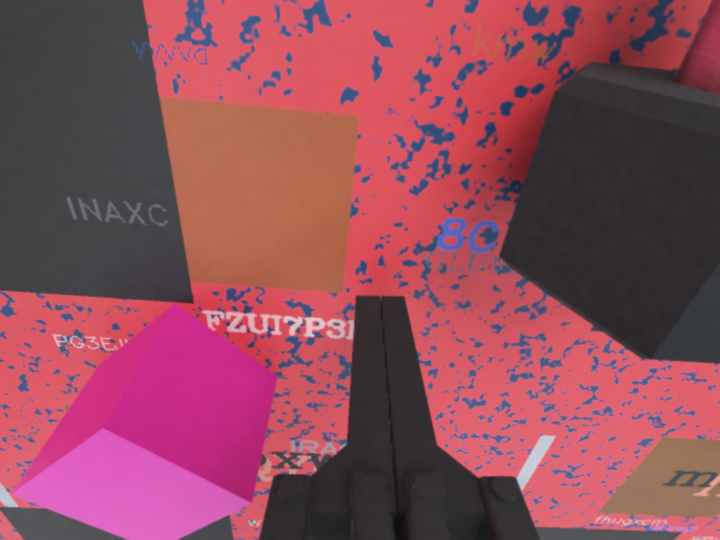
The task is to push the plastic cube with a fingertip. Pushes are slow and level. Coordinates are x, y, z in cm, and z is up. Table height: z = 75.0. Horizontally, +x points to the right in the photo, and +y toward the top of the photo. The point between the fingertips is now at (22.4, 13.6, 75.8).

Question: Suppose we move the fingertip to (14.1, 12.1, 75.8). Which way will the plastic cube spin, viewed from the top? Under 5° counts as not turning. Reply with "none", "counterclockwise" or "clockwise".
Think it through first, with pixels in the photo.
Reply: The push goes from (379, 310) to (136, 345).
In the photo, it goes mostly left.
The center of mass is at (165, 425). Projected to the push's height, it's at (181, 388).
The push's line passes above the center of mass.
Pushing left, above the center of mass, turns it counterclockwise.
Answer: counterclockwise
